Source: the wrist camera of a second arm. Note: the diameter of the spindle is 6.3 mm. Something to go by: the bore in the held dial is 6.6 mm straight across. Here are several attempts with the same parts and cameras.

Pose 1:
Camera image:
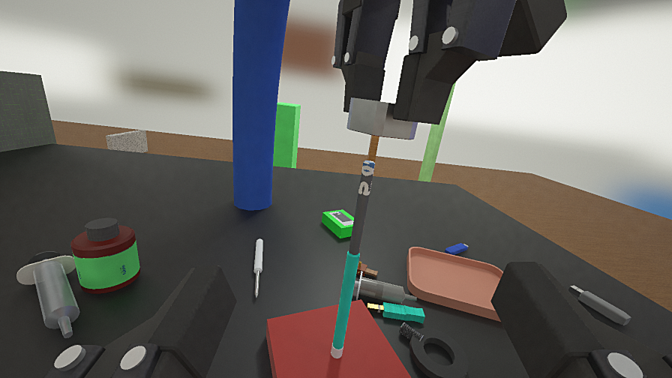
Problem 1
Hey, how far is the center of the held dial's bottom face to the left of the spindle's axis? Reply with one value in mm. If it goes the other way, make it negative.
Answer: -3.1

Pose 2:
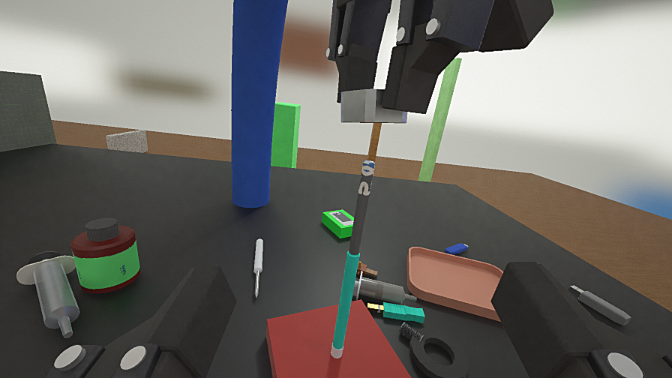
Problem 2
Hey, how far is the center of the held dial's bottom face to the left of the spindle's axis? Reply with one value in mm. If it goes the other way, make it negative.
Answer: 0.9

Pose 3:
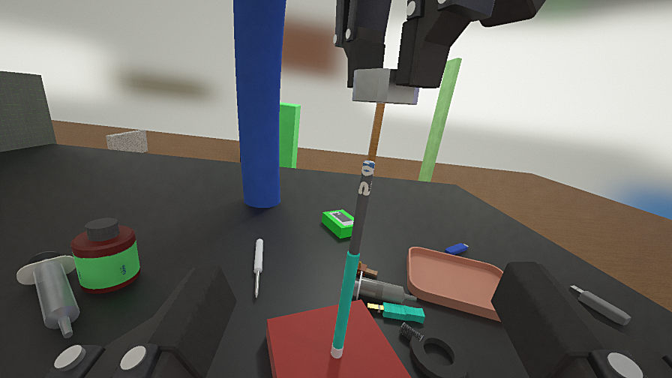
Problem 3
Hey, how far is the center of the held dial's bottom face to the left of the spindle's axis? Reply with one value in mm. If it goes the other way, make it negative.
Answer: -2.6

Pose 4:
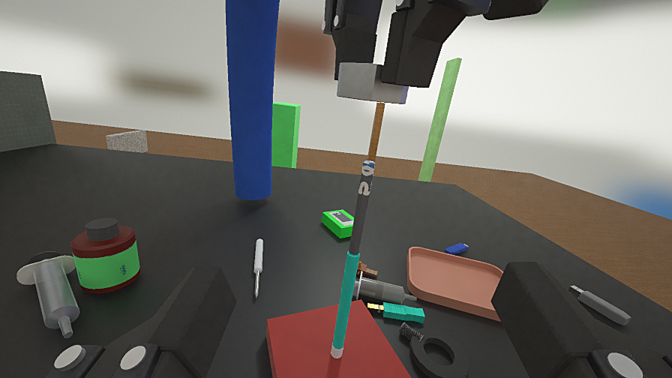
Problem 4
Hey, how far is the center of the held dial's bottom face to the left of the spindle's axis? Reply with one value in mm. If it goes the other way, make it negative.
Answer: 3.9

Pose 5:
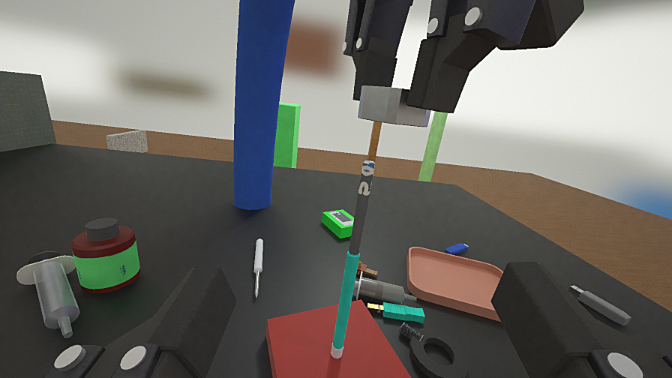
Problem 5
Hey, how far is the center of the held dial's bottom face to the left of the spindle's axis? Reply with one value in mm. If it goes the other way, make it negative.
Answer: -7.7

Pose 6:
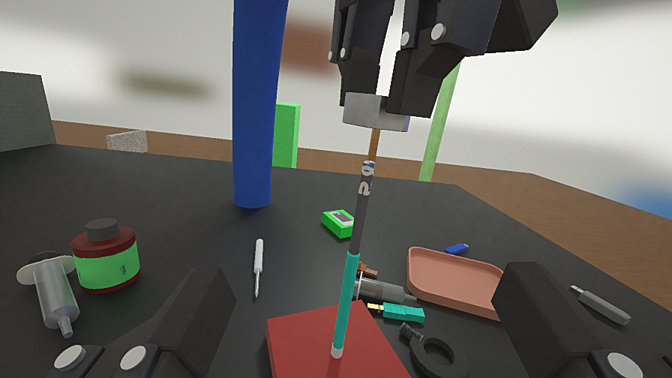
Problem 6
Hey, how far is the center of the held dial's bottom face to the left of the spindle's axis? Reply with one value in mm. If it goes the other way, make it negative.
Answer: 0.0

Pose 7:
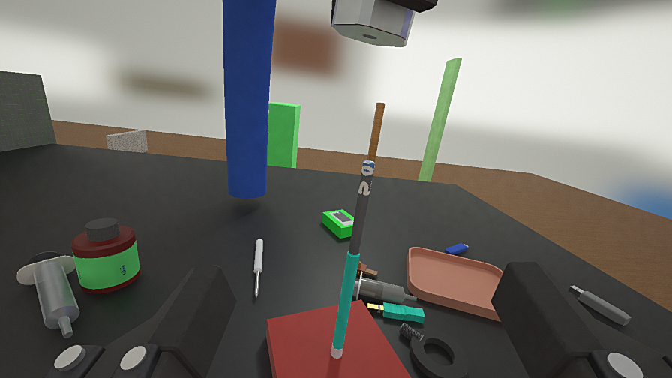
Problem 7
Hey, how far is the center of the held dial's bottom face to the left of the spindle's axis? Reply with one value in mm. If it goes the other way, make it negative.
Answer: 9.3

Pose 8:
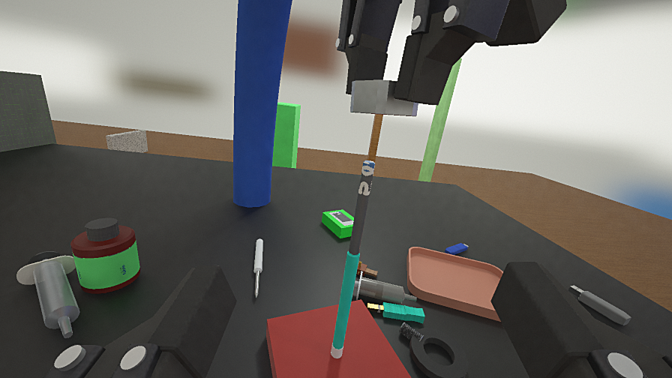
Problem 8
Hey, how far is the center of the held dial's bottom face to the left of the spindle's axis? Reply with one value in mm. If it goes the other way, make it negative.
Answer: -2.9
